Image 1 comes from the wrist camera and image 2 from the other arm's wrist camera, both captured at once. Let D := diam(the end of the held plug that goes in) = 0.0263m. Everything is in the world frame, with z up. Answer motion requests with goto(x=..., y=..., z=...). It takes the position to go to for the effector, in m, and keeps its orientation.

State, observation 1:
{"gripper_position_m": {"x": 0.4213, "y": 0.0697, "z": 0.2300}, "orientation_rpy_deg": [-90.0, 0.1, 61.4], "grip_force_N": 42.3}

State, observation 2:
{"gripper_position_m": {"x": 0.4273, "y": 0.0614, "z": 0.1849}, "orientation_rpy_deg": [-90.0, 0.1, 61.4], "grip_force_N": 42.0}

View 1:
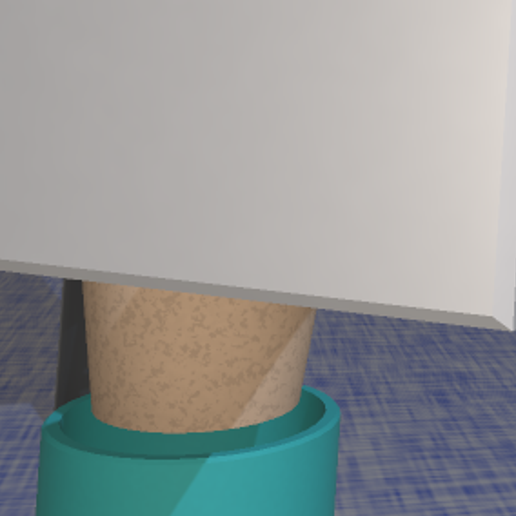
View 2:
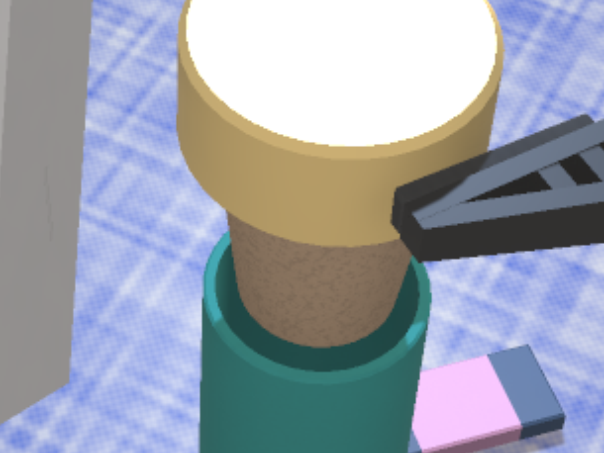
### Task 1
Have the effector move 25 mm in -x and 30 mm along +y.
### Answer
goto(x=0.4023, y=0.0914, z=0.1849)
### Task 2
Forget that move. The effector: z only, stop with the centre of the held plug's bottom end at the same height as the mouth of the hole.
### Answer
goto(x=0.4273, y=0.0614, z=0.1838)
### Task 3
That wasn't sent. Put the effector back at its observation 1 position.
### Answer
goto(x=0.4213, y=0.0697, z=0.2300)
